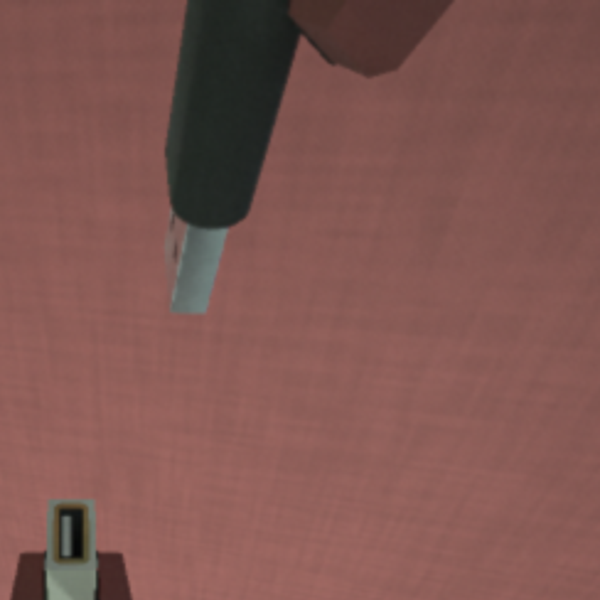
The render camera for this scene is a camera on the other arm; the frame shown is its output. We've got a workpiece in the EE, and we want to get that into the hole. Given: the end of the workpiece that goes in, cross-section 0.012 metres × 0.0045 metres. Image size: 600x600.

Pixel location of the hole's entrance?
(71, 533)

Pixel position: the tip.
(184, 280)

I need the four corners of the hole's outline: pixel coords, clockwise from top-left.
(59, 507), (83, 507), (83, 559), (58, 559)

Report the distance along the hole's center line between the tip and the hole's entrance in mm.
49.2 mm

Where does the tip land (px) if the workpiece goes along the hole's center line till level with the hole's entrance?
(144, 520)

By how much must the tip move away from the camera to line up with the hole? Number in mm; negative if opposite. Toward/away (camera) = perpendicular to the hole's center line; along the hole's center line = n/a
-4.3

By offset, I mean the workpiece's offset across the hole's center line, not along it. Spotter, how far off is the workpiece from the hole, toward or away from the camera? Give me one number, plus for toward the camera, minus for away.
-4.3 mm

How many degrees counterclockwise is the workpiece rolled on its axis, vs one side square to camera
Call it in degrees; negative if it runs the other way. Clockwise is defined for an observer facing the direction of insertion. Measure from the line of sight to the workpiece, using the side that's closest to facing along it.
12

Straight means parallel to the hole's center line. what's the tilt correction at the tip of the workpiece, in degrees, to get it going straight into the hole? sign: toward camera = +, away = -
+6°

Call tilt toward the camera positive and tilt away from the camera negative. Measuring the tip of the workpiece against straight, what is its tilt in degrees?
-6°

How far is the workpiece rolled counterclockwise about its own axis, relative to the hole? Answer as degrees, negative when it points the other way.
0

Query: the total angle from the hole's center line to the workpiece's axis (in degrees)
6
